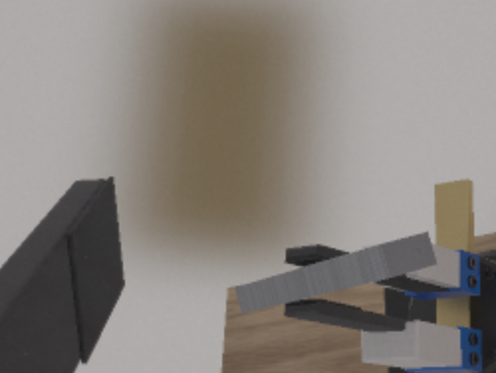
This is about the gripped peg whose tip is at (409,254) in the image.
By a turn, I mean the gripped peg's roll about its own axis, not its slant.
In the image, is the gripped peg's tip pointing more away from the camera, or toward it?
toward
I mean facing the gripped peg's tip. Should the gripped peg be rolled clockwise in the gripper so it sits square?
yes
